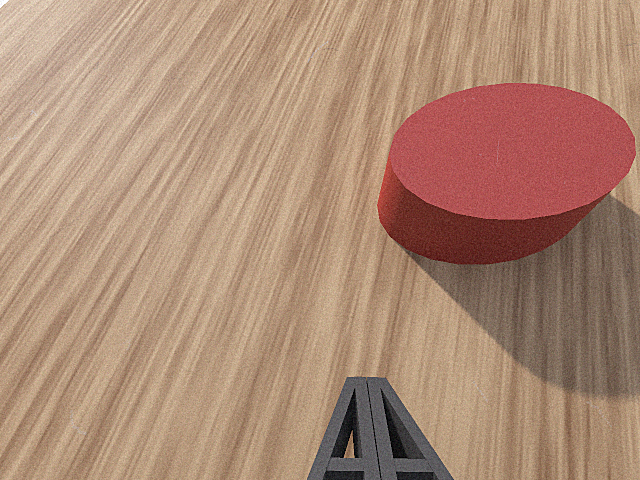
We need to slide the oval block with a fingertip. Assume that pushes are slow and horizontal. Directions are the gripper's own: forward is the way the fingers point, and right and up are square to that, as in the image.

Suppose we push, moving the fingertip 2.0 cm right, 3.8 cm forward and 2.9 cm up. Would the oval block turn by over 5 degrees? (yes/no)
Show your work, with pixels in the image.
The push goes from [364, 398] to [437, 203].
In the image, it goes mostly up.
The center of mass is at [496, 173]. Projected to the push's height, it's at [490, 184].
The push's line passes left of the center of mass.
Pushing up, left of the center of mass, turns it clockwise.
Answer: yes
